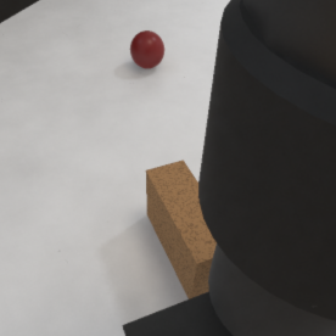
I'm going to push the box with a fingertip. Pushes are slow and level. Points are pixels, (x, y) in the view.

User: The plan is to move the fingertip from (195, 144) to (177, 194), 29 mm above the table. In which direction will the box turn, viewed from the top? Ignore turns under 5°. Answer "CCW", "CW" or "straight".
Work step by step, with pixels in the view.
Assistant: In the view, it goes mostly down.
The center of mass is at (186, 228). Projected to the push's height, it's at (187, 223).
The push's line passes left of the center of mass.
Pushing down, left of the center of mass, turns it counterclockwise.
Answer: CCW
